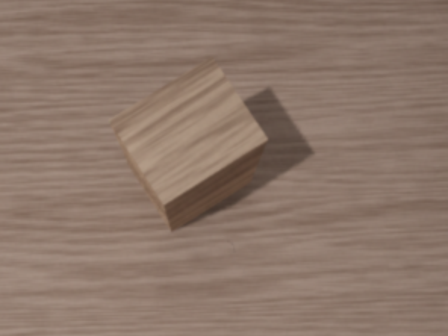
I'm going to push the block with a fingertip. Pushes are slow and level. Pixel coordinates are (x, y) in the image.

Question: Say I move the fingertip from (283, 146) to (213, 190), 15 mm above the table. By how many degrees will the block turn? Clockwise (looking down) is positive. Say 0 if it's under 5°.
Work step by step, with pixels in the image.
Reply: In the image, it goes mostly left.
The center of mass is at (189, 155). Projected to the push's height, it's at (189, 166).
The push's line passes below the center of mass.
Pushing left, below the center of mass, turns it clockwise.
Answer: 44
